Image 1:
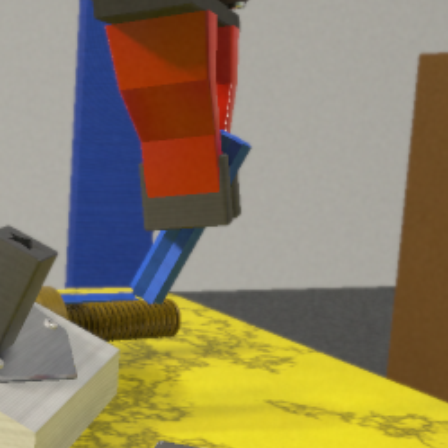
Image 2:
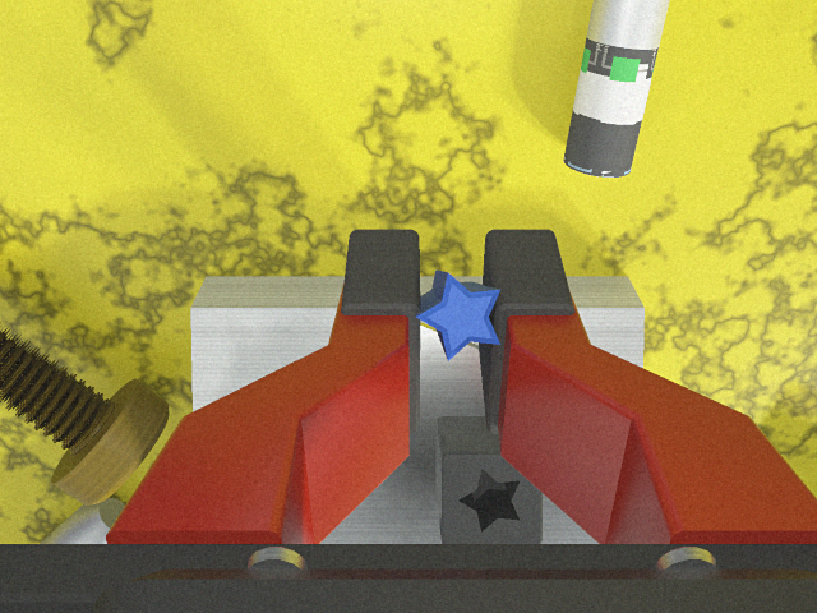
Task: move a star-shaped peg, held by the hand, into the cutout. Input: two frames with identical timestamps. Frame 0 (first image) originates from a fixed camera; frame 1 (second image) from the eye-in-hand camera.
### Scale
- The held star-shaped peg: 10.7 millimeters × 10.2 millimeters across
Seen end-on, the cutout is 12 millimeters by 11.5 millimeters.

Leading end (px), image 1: x=143, y=297
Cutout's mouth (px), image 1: x=24, y=241
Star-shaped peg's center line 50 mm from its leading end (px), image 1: x=230, y=143
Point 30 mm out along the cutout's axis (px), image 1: x=68, y=149
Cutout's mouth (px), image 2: x=492, y=500
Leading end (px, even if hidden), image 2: x=445, y=299
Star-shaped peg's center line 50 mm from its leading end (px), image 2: x=461, y=316
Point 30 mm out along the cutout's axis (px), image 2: x=511, y=561
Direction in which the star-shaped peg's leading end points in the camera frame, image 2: [0.00, -0.05, 1.00]
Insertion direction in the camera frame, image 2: [0.00, -0.08, 1.00]
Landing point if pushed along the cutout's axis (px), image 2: x=445, y=299
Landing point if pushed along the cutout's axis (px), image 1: x=143, y=298
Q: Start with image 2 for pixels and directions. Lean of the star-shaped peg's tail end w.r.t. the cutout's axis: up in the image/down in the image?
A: Up
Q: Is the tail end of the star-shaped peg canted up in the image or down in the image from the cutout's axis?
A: Up
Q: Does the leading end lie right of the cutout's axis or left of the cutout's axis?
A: Left
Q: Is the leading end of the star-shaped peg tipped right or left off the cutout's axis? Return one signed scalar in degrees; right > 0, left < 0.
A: 0
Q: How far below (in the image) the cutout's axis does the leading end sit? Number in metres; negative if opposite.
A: -0.0370
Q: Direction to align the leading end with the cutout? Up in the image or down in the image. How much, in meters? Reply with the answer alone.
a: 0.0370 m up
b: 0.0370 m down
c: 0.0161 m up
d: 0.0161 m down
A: b
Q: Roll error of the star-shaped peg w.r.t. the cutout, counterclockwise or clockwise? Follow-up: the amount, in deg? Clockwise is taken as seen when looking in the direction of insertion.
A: 0°
